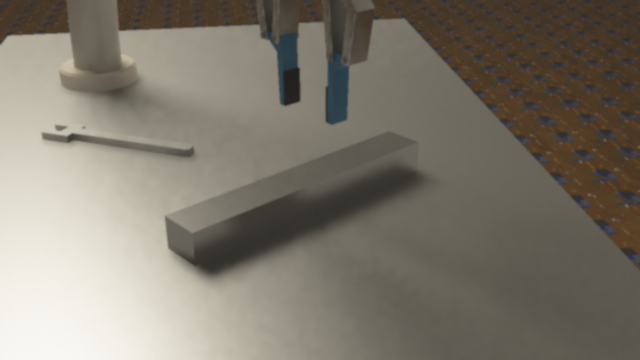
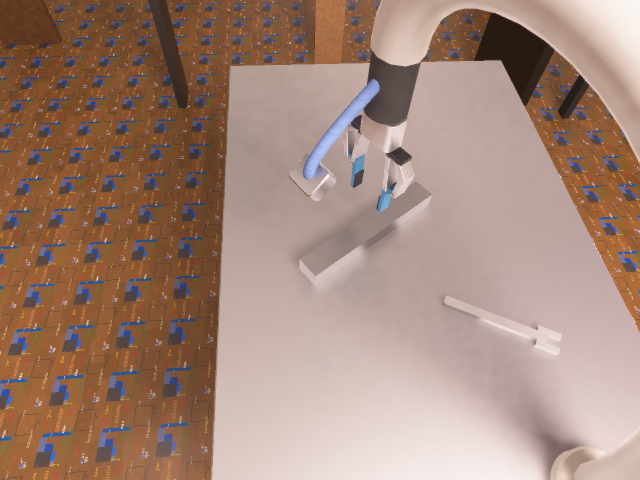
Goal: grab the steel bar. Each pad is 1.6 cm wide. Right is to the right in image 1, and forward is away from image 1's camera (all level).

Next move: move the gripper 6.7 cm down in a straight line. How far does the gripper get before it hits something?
About 5.9 cm
